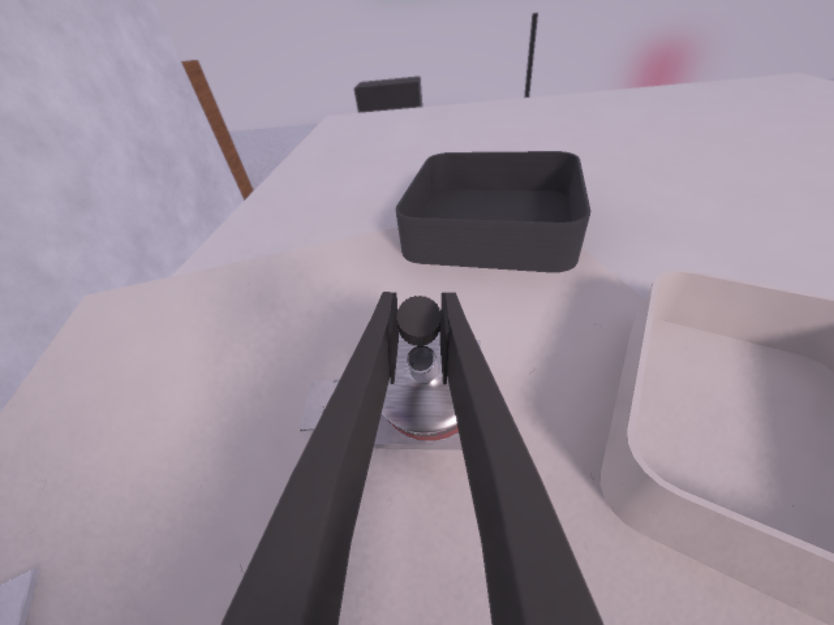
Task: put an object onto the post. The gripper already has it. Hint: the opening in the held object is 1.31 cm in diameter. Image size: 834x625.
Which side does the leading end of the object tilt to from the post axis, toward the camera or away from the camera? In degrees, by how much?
6° away

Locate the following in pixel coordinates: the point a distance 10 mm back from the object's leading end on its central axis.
(419, 317)

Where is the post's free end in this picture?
(421, 359)

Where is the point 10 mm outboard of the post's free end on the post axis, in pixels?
(418, 349)

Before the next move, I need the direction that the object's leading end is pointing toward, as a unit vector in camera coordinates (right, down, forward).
[0.00, 0.39, 0.92]

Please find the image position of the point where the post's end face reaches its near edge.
(424, 373)

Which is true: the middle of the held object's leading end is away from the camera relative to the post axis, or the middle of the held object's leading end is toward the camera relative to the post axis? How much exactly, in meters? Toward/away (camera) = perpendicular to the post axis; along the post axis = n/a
0.0142 m away

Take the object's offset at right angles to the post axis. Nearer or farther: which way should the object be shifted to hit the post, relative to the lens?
Nearer

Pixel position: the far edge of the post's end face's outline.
(417, 345)

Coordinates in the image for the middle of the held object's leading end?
(419, 326)
